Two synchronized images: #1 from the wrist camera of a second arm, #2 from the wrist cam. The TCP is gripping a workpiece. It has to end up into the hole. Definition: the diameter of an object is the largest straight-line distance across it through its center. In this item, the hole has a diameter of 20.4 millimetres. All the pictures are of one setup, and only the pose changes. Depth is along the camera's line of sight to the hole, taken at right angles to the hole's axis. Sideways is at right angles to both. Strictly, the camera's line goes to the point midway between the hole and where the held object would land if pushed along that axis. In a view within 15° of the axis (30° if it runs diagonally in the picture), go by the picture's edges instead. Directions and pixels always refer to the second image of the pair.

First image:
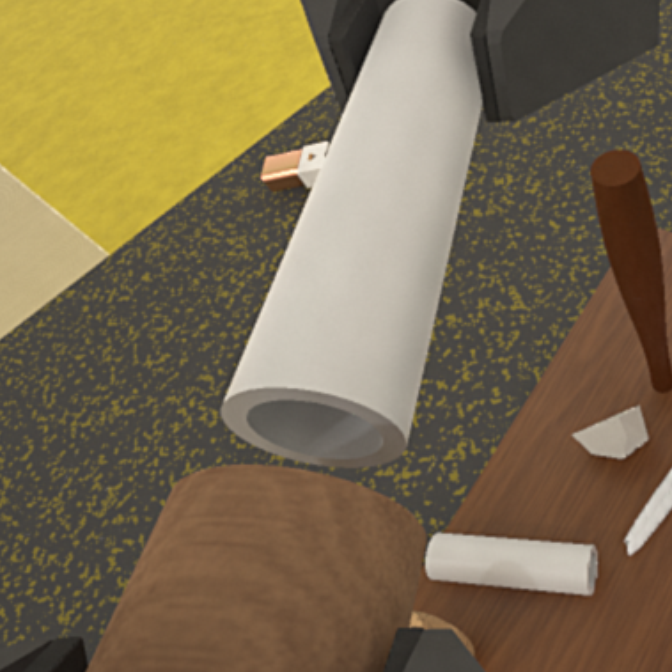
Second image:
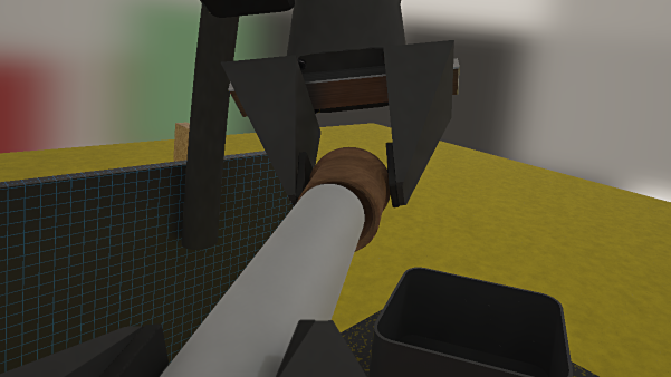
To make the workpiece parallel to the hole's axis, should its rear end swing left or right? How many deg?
2 deg right
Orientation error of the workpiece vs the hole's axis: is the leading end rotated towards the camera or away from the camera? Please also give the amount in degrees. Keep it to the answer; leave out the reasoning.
3 deg away
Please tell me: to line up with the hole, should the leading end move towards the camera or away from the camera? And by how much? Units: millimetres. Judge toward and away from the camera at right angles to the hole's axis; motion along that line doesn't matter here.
4 mm away

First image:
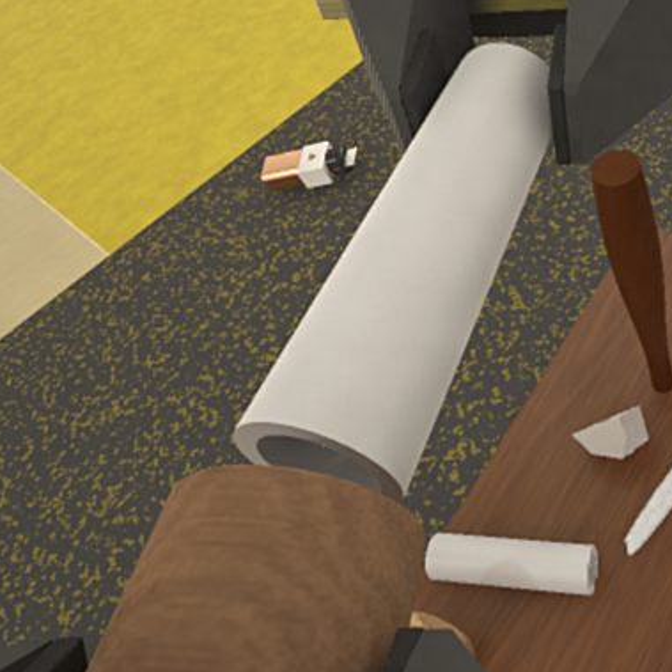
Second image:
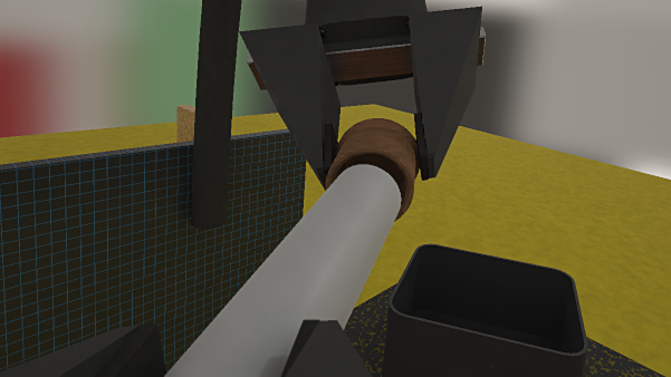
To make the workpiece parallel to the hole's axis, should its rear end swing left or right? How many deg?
9 deg right
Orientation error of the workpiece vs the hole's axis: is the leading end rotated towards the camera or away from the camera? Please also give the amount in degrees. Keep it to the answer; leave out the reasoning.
3 deg towards
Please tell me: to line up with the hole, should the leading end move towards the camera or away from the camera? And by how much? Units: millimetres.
0 mm

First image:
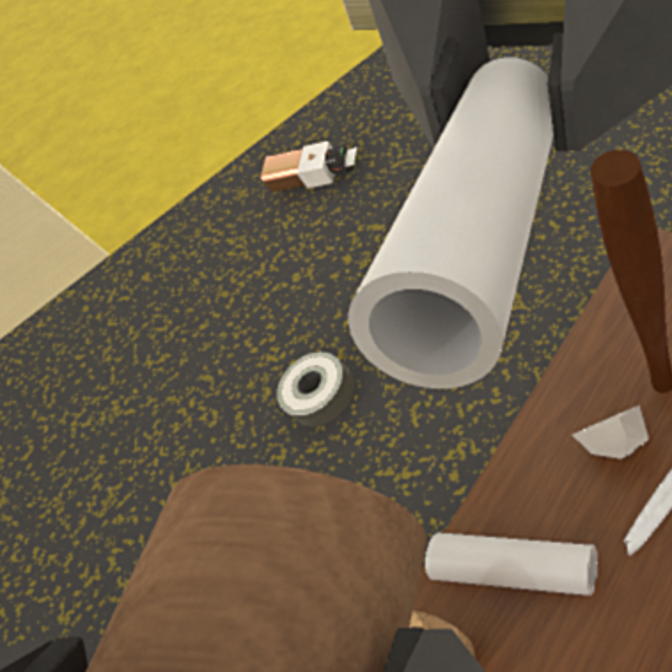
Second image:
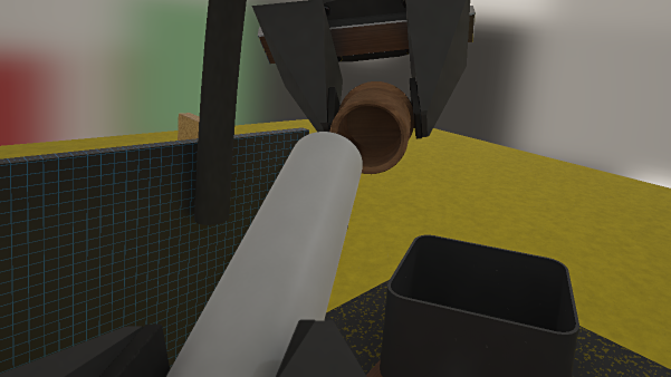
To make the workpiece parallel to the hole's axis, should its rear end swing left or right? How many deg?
5 deg left
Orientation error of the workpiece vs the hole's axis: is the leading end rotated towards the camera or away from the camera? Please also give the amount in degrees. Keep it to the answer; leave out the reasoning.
10 deg towards

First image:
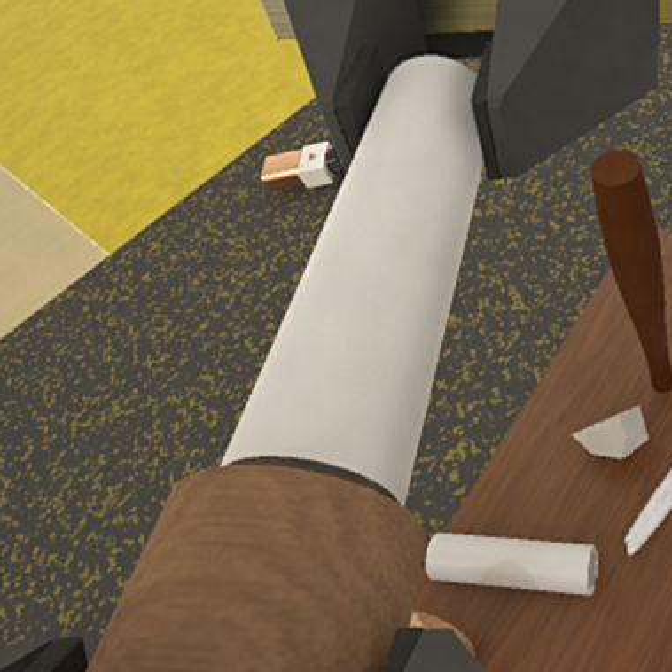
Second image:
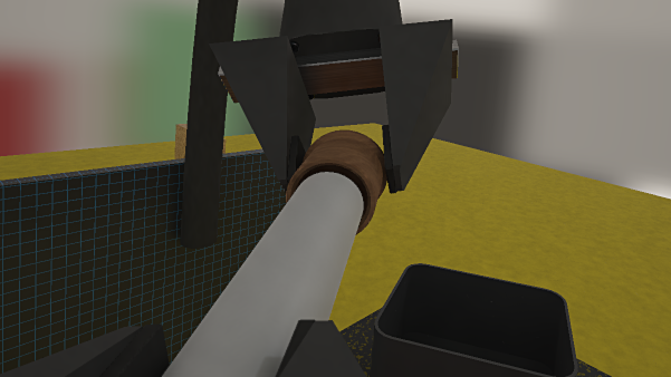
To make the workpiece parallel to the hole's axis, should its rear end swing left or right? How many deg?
0 deg
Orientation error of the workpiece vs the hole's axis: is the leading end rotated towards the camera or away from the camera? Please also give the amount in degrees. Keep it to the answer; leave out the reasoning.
0 deg
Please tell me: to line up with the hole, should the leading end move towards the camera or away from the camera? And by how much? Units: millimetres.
0 mm
